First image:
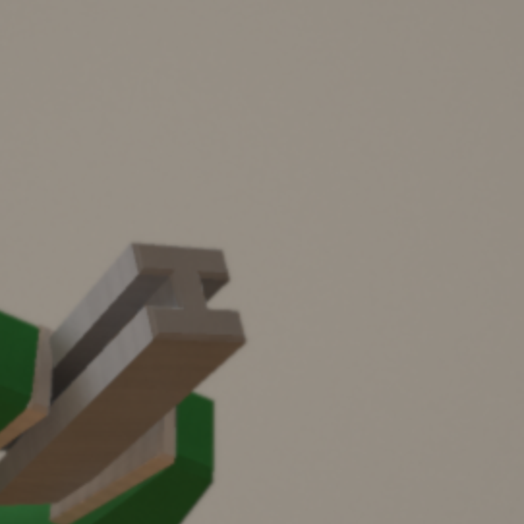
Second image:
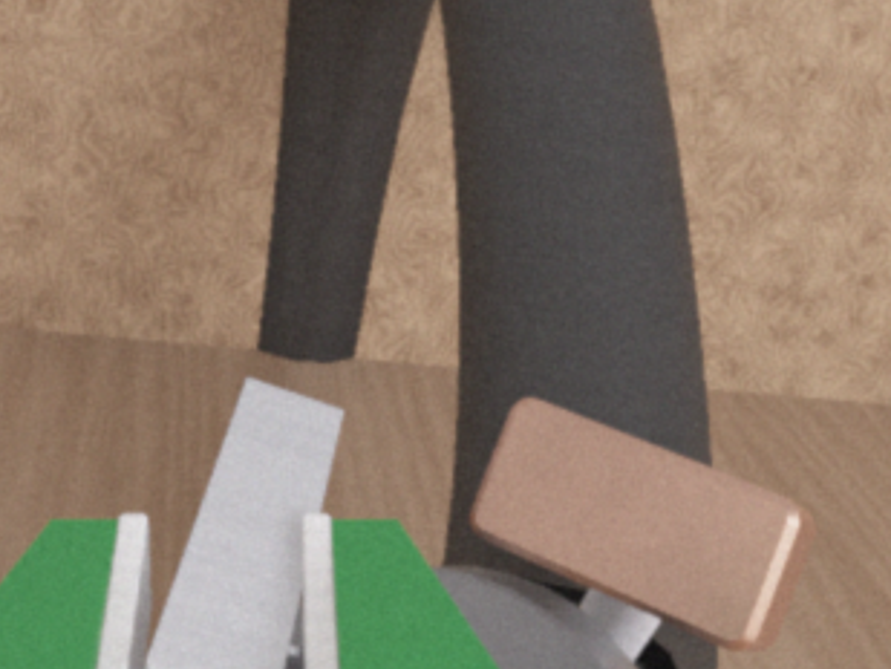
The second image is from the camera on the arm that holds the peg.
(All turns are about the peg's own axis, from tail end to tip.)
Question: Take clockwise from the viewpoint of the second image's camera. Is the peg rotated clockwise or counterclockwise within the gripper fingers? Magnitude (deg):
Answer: 16 deg clockwise
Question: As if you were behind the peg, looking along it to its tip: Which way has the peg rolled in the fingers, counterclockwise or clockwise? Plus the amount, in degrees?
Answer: 16 deg clockwise
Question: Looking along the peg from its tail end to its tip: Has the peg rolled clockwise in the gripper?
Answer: yes
